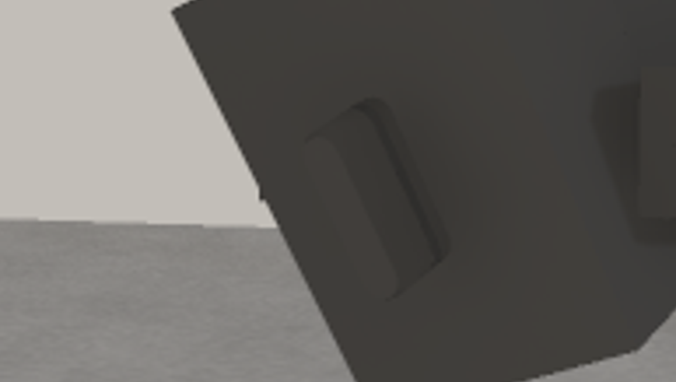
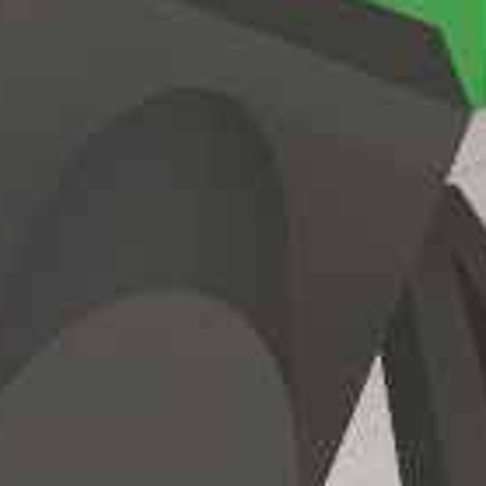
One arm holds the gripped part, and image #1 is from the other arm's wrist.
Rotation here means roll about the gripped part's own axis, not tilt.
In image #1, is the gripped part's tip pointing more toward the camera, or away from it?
toward

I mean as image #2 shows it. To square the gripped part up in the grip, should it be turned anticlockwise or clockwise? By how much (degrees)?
19 deg anticlockwise

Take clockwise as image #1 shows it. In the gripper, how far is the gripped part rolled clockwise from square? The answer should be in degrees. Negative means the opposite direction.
-19

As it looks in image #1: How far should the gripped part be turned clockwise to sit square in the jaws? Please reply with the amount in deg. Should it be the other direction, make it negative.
19

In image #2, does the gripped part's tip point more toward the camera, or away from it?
away
